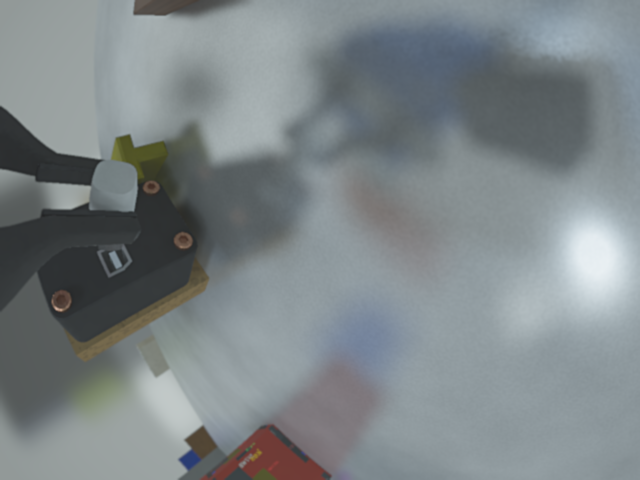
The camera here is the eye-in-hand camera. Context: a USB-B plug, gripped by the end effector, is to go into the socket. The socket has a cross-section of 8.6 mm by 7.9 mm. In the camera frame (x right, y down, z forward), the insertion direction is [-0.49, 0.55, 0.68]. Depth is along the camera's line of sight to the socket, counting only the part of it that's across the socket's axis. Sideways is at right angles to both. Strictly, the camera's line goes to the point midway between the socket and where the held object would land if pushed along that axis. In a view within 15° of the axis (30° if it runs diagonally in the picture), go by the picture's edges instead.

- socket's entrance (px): [115, 258]
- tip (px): [111, 239]
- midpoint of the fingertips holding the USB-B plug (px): [125, 199]
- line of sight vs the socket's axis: 30.4°
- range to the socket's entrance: 10.0 cm
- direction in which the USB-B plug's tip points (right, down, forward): [-0.60, 0.45, 0.66]
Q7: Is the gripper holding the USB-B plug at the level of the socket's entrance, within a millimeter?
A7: no
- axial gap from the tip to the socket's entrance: 11.3 mm
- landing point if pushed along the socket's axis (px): [115, 258]
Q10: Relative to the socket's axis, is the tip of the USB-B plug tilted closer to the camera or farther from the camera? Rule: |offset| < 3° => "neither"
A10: farther
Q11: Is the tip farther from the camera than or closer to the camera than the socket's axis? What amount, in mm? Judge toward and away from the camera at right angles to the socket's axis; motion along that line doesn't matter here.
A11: 0.0 mm
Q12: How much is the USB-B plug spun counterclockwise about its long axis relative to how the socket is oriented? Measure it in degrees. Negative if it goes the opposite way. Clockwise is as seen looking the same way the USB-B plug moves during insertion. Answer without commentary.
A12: -31.6
